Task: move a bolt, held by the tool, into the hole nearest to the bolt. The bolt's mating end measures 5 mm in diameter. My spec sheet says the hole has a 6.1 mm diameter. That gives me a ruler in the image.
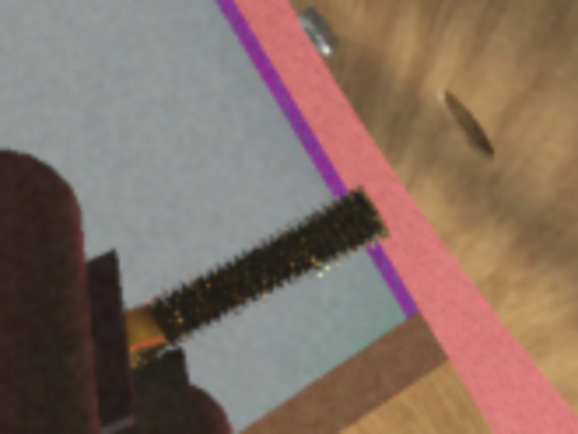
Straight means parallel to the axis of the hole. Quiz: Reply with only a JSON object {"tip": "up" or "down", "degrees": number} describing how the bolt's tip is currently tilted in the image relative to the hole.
{"tip": "down", "degrees": 6}
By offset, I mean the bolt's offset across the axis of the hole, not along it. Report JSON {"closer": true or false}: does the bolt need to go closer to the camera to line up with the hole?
{"closer": true}
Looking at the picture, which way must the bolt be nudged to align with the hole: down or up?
Up
